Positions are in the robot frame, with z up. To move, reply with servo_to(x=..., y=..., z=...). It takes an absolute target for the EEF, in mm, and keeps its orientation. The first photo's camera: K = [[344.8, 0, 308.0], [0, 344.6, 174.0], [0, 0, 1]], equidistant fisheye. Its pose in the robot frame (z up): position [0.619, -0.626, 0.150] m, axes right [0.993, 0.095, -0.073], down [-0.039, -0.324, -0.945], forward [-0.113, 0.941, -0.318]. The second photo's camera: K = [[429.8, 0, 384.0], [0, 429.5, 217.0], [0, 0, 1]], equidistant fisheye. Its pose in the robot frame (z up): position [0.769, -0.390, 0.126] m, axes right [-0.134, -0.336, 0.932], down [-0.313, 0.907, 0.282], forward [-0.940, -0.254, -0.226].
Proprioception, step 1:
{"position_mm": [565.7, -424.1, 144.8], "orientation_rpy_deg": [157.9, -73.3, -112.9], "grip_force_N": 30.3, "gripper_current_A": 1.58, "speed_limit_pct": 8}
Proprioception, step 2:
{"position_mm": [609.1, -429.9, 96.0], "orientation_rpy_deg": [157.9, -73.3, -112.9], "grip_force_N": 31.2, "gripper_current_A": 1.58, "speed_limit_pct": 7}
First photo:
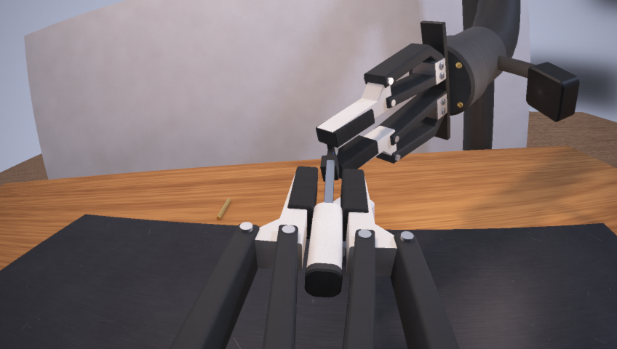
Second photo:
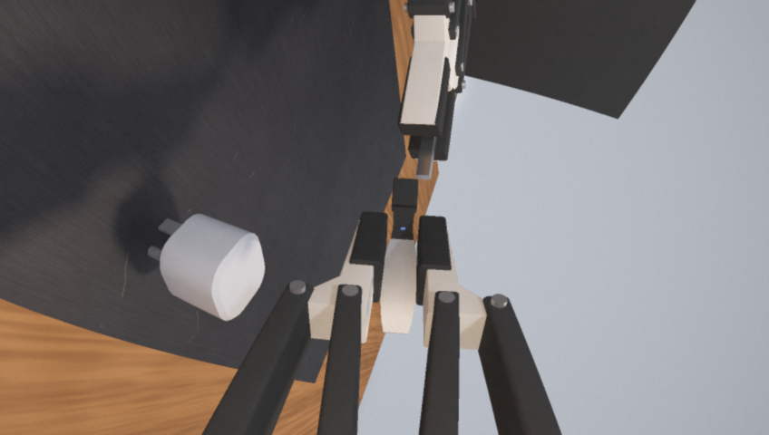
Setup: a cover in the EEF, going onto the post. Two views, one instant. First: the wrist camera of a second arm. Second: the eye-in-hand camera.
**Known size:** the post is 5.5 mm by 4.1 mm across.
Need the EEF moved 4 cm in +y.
servo_to(x=609.1, y=-389.9, z=96.0)

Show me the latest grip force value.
31.2 N

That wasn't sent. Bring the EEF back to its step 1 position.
servo_to(x=565.7, y=-424.1, z=144.8)

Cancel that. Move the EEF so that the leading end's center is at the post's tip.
servo_to(x=610.2, y=-433.7, z=102.2)
